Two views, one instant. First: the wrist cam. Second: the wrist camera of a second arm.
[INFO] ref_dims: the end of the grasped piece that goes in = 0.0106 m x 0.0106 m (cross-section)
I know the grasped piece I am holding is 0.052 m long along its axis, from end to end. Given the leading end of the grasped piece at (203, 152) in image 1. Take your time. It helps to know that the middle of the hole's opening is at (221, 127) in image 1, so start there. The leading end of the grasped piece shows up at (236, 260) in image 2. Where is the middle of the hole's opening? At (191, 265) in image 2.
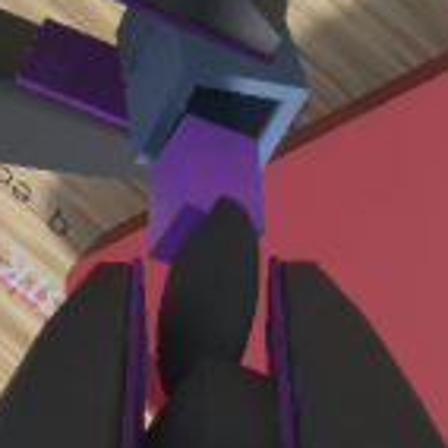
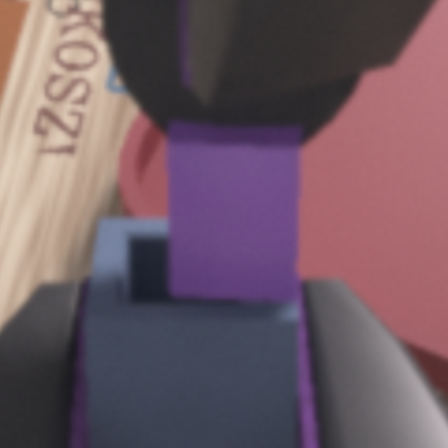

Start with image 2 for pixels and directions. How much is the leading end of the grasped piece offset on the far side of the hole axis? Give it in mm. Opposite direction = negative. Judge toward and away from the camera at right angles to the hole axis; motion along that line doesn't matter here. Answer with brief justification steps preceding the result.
Image 2: tip at (236, 260), hole at (191, 265)
Image 1: tip at (203, 152), hole at (221, 127)
Let g be the gap along the axis, d the offset away from image 2's camera, and s the offset to the right in image 2
s ≈ 4.0 mm
In image 2 it looks 0.3 mm out along the axis: 0.87 g + 0.5 d - 0.01 s = 0.3
In image 1 it looks -3.1 mm across the axis (right is positive): 0.84 d - 0.55 s = -3.1
Solving: g = 1.0 mm, d = -1.1 mm
So: -1.1
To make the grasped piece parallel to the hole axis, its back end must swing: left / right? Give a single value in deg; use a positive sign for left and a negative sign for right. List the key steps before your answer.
Tip at (236, 260)
10 mm back along its center line: (237, 167)
If it were straight, that would be at (237, 157)
The difference has a component of 0.3 px left
At about 11.78 px/mm, that's 0.3 / 11.78 = 0.0 mm
Its back end leans asin(0.0 / 10) = 0° that way
So: 0
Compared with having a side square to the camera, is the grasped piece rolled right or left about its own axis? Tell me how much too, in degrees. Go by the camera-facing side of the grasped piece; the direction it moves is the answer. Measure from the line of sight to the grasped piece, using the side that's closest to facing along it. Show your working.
Across its tip, its midline runs from (179, 258) to (294, 263)
Square to the camera, that would run from (179, 260) to (294, 261)
So it's rolled about 3° left
So: Left, 3 degrees
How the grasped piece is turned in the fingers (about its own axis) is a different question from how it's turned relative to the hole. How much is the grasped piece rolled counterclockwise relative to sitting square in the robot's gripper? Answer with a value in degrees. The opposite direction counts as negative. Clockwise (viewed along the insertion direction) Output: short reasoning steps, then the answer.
Across its tip, its midline runs from (179, 258) to (294, 263)
Square in the fingers, that would run from (184, 275) to (288, 246)
So it's rolled about 28° clockwise
So: -28
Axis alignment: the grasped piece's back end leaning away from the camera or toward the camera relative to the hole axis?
Toward
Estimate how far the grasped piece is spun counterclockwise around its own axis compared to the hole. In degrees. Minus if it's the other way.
-5
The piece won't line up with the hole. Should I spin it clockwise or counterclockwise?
Spin it 5° counterclockwise.
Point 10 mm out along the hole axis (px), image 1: (236, 185)
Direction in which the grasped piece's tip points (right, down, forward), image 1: [0.00, -0.60, 0.80]
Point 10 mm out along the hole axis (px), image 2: (190, 162)
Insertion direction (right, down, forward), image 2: [0.01, 0.95, 0.31]
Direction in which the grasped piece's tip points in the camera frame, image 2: [0.02, 0.89, 0.46]
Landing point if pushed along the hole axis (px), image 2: (236, 271)
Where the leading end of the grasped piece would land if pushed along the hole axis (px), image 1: (202, 146)
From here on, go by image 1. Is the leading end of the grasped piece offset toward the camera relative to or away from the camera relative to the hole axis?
Away
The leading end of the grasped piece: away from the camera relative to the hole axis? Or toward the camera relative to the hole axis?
Away
